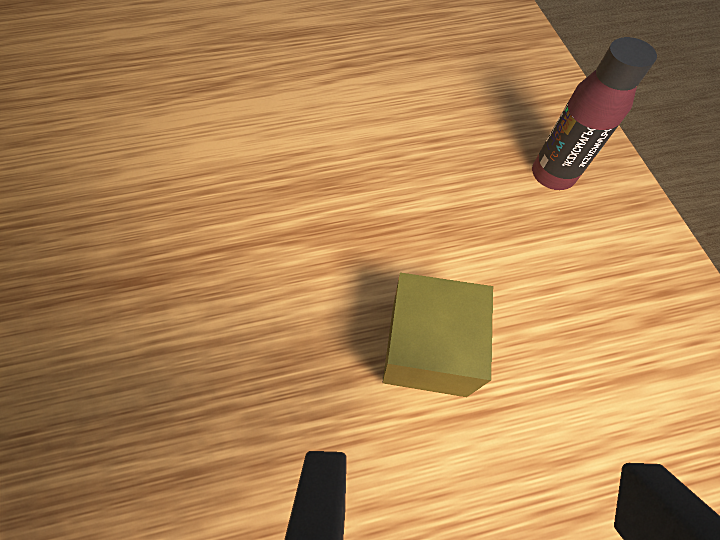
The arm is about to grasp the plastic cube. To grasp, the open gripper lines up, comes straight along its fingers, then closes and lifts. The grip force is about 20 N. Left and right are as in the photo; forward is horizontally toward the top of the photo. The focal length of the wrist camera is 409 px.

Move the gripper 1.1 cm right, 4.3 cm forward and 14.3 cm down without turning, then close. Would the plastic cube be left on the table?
Yes

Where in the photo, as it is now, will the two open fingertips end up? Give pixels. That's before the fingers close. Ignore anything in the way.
(370, 401) and (487, 405)

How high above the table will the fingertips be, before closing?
0.9 cm
